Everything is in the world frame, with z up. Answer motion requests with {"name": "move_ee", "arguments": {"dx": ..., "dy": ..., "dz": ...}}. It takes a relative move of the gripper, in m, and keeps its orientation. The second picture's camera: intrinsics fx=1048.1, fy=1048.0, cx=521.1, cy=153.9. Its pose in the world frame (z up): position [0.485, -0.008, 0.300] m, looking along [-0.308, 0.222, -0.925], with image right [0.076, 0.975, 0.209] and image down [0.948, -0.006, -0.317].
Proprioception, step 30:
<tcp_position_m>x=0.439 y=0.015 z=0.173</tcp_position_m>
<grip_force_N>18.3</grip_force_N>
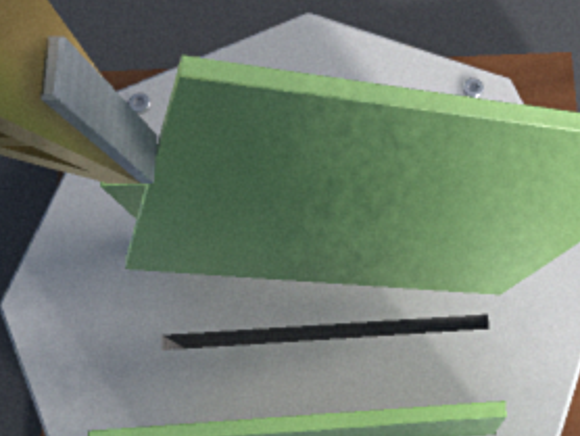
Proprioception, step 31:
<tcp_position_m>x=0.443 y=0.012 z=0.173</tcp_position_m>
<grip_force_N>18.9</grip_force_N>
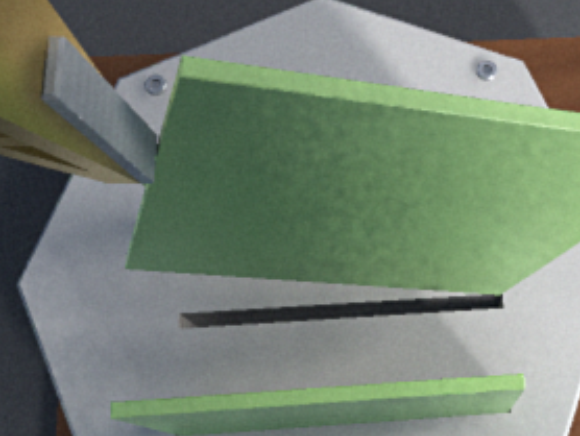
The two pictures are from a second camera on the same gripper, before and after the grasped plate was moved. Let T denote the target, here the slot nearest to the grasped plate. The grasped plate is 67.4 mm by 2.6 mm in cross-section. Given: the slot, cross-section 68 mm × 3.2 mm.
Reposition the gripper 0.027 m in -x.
{"name": "move_ee", "arguments": {"dx": -0.027, "dy": 0.000, "dz": 0.000}}
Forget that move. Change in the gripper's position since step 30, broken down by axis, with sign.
x=0.004 y=-0.003 z=0.000
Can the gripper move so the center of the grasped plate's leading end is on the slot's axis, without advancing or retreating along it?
{"name": "move_ee", "arguments": {"dx": 0.000, "dy": 0.000, "dz": 0.000}}
